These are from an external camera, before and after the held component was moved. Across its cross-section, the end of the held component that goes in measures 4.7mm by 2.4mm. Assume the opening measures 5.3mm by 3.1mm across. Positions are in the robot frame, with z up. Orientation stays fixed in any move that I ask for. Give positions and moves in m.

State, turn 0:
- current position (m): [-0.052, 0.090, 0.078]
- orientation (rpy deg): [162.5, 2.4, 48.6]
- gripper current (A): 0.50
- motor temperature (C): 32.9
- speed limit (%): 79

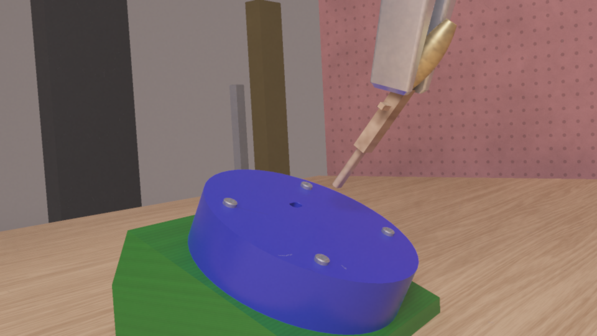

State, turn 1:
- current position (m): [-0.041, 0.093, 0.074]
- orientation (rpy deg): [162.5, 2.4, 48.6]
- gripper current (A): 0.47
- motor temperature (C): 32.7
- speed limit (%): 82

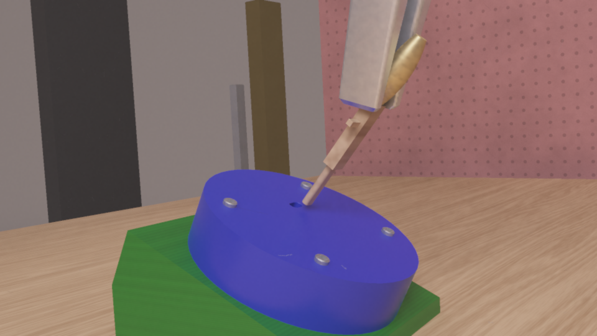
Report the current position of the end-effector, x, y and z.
[-0.041, 0.093, 0.074]
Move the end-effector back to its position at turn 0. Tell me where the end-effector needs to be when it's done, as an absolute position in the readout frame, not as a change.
[-0.052, 0.090, 0.078]
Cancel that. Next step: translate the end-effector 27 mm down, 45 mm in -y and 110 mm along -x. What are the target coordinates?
[-0.151, 0.048, 0.047]
